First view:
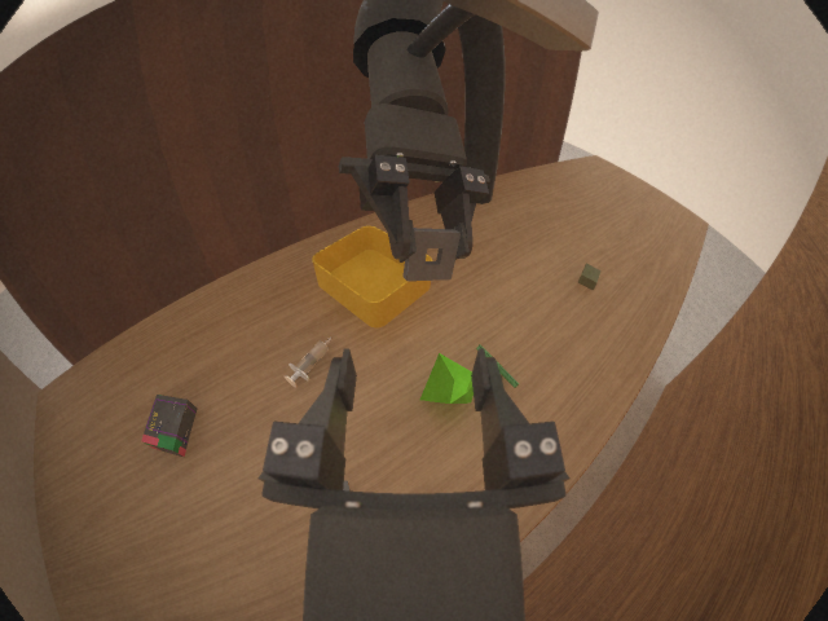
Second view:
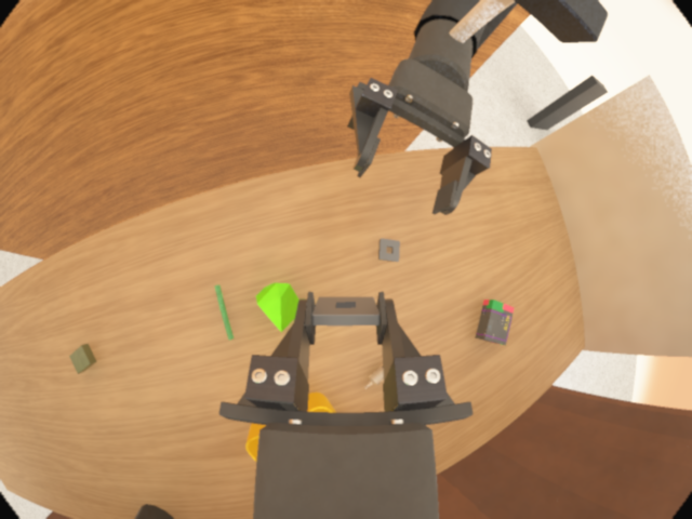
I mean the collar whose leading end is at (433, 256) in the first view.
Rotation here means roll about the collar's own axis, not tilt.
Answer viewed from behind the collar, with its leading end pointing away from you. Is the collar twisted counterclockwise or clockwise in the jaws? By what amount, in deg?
0°
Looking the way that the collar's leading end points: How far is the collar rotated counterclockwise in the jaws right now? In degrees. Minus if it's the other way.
0
